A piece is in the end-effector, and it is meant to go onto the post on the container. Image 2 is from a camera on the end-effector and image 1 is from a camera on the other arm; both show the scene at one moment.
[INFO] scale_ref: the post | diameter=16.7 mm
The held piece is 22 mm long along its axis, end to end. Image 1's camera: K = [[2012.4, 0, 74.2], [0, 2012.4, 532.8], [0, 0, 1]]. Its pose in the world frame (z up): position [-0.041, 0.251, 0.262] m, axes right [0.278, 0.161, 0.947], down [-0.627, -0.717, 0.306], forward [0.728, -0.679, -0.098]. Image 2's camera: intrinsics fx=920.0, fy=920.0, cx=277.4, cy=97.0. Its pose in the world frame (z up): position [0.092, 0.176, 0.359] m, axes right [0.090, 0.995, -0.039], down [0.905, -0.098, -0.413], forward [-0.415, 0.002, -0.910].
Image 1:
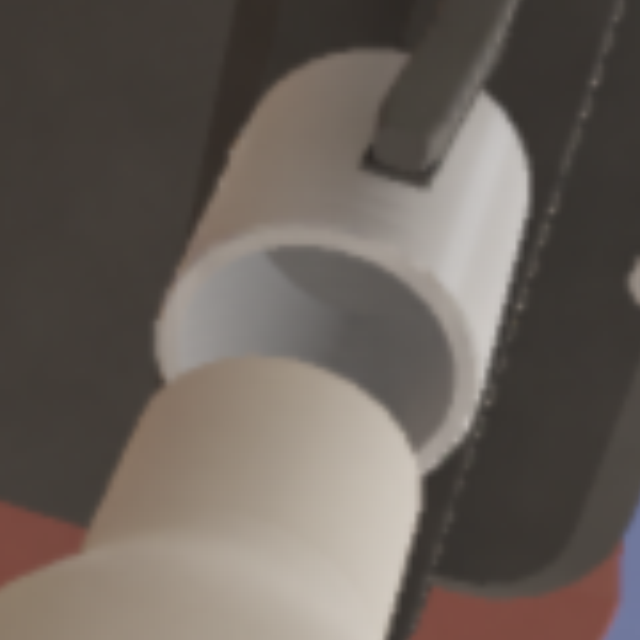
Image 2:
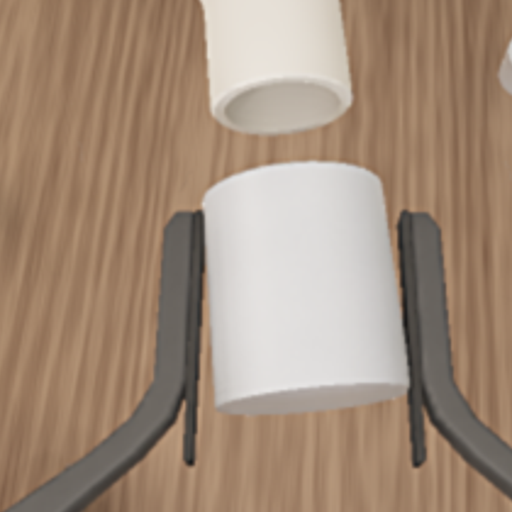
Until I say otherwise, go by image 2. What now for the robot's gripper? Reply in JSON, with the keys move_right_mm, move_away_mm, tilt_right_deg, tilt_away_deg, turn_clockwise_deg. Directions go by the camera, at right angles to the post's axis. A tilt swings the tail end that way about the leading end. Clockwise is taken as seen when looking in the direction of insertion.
{"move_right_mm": -0.1, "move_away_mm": 0.0, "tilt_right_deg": 0, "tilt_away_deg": 0, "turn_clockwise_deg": 0}

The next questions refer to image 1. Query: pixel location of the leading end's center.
(314,366)

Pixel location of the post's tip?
(275,473)

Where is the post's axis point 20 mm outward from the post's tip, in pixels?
(342,287)

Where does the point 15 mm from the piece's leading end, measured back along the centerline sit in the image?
(360,239)

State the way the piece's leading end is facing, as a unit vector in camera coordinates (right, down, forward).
[-0.29, 0.62, -0.72]

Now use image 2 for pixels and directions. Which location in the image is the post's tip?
(282,107)

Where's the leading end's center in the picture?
(292,193)

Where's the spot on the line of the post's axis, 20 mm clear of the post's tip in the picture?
(299,274)

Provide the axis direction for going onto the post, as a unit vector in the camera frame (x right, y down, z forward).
[-0.09, -0.90, 0.43]

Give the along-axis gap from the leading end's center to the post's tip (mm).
11

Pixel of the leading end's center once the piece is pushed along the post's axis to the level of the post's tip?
(283,107)

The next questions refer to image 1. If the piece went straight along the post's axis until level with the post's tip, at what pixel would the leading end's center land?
(276,472)
